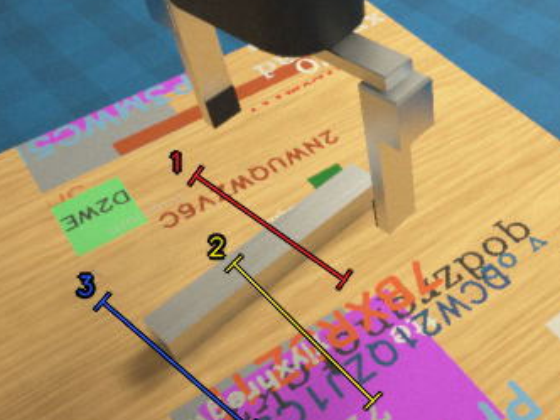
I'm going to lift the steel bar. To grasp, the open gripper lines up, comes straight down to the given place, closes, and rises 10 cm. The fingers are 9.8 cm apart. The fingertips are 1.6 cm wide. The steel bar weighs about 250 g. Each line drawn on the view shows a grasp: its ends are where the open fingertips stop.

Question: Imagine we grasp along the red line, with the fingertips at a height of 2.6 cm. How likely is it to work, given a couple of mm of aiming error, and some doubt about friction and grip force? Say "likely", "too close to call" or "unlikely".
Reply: unlikely
